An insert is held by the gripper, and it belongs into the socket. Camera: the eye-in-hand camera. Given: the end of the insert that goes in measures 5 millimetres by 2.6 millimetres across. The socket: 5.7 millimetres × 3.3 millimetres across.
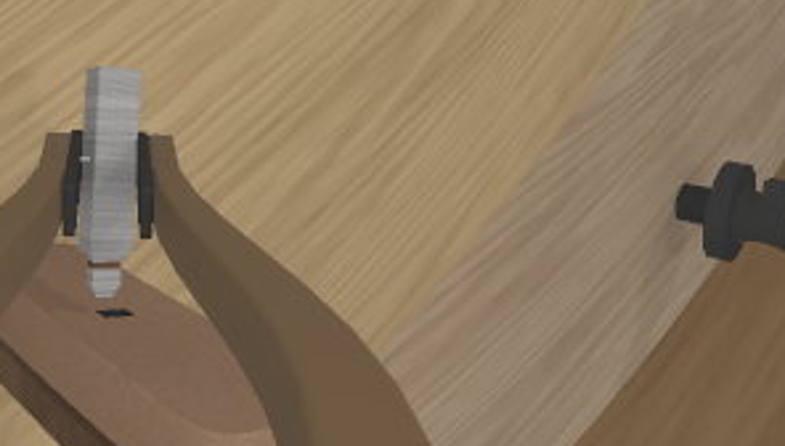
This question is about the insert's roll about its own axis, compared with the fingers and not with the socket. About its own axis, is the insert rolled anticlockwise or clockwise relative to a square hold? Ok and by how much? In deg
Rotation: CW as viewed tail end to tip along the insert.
Unclear from this view: somewhere between 12° clockwise and 30° anticlockwise. I'd look again from closer, or from another side.
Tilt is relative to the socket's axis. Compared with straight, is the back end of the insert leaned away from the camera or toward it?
Away from the camera
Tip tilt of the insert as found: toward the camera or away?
As found, the tip is tilted 8° toward the camera.
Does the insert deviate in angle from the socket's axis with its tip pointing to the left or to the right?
Right
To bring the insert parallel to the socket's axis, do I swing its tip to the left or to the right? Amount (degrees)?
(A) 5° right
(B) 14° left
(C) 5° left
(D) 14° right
C
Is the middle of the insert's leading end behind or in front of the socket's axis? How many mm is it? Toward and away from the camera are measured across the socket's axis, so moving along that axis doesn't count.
In front, 3.0 mm
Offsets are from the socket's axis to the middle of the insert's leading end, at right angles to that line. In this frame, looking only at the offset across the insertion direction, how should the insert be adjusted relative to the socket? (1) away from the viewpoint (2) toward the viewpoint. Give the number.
1
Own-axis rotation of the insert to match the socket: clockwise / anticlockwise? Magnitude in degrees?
Can't tell exactly from this view: probably between 24° clockwise and 18° anticlockwise. A closer look or another angle would help.
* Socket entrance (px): (115, 313)
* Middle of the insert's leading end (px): (102, 296)
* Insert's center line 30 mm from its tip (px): (111, 120)
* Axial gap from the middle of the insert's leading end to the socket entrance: 3.7 mm
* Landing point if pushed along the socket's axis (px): (100, 317)
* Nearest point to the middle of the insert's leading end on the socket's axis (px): (117, 293)
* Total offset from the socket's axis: 3.9 mm
